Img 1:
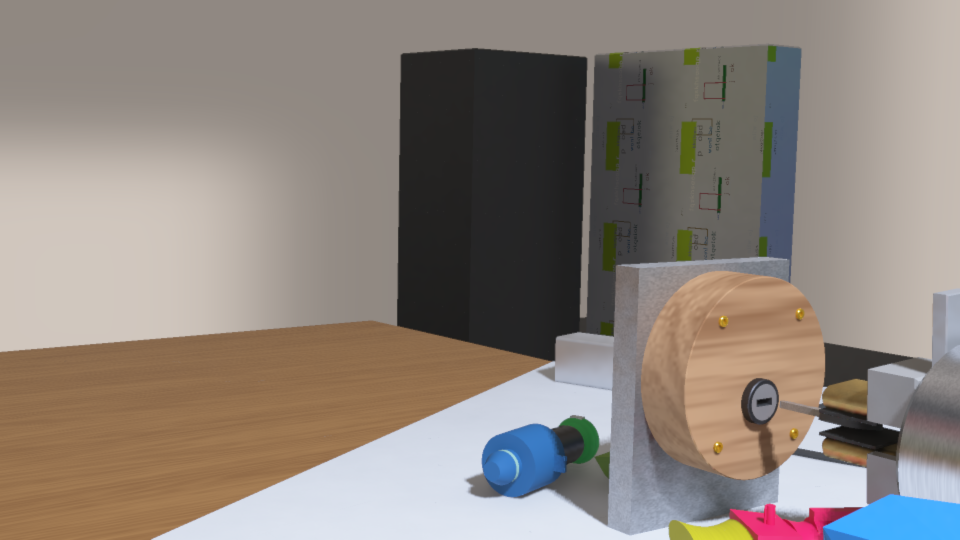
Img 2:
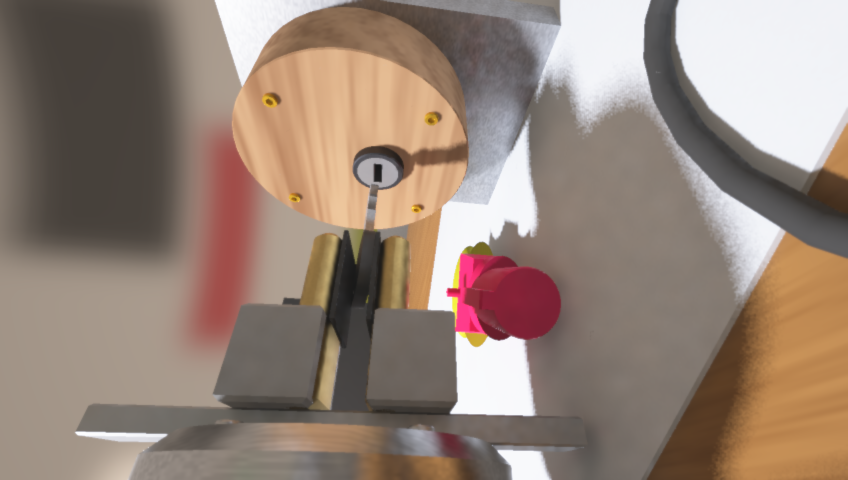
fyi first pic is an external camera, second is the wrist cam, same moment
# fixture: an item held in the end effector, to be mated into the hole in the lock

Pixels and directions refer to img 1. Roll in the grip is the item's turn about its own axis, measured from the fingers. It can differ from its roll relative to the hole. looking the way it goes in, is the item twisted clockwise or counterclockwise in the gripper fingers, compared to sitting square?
clockwise

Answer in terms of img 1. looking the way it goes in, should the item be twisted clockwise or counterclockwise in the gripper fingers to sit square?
counterclockwise

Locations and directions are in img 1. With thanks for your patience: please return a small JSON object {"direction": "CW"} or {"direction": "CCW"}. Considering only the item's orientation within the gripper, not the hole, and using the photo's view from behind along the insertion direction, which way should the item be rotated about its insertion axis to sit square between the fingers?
{"direction": "CCW"}

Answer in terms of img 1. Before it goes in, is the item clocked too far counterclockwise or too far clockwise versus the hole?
clockwise

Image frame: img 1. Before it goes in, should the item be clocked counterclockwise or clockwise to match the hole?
counterclockwise

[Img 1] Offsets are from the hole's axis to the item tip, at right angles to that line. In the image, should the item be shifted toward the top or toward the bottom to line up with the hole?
Toward the bottom

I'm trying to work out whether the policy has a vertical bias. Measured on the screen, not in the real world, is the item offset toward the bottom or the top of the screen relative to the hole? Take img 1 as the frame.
Top

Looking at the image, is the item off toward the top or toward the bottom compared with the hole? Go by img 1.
It's off toward the top of the image.

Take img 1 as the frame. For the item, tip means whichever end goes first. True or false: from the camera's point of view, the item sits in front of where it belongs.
False

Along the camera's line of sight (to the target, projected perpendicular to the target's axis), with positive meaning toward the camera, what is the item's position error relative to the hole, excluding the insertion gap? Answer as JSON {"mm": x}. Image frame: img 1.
{"mm": -1.1}
